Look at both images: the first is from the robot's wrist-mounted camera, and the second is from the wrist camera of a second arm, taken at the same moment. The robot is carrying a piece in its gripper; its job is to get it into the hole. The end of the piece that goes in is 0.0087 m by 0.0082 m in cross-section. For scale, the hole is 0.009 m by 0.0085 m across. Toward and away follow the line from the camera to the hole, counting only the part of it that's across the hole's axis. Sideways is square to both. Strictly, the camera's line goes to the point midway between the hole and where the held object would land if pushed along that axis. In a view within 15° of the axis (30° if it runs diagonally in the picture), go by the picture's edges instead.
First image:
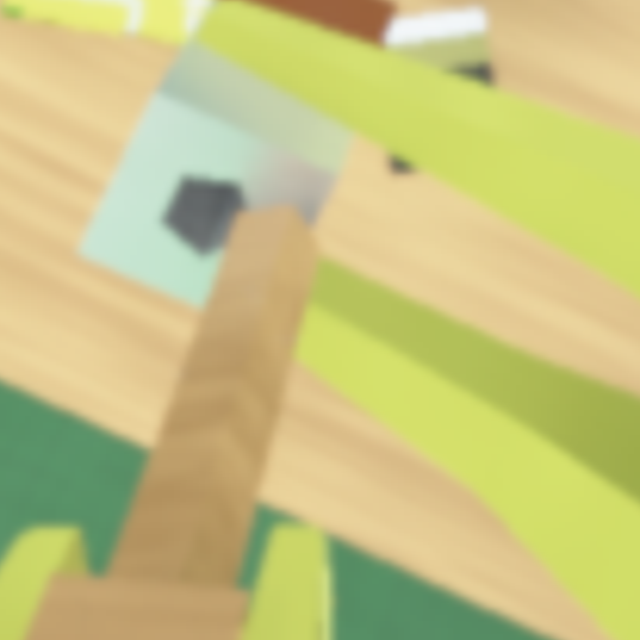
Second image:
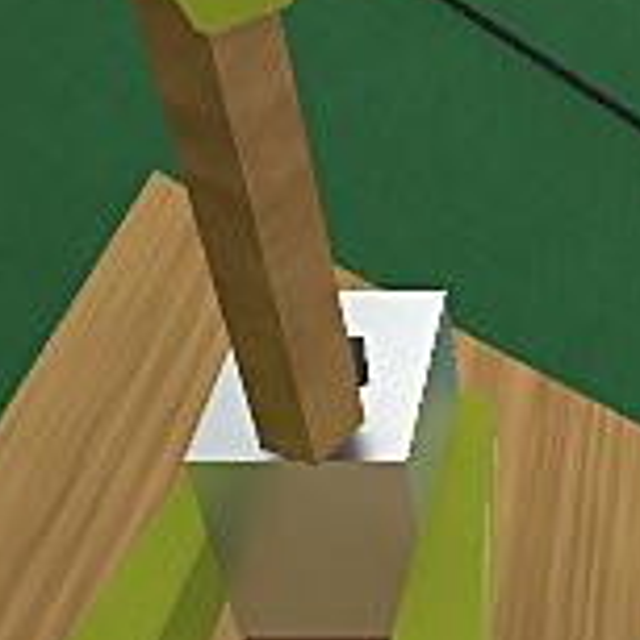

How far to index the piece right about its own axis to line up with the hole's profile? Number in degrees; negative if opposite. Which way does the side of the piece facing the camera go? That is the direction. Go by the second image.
-19
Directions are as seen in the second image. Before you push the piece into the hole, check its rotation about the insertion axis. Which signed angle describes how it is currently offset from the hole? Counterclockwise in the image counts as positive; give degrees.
+19°
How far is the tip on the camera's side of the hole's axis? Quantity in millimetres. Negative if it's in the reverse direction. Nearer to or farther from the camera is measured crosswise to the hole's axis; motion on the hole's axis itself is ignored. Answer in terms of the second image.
6.6
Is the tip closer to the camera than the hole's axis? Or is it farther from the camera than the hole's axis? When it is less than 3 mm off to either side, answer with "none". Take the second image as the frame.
closer
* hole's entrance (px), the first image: (207, 214)
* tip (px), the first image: (274, 242)
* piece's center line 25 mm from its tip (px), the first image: (229, 387)
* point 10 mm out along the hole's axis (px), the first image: (183, 264)
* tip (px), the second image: (312, 421)
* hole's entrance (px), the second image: (324, 370)
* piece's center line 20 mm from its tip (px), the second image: (272, 257)
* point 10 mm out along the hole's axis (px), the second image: (307, 291)
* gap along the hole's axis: 1.5 mm
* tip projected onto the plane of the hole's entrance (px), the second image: (315, 433)
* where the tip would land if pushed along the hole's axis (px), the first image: (276, 235)
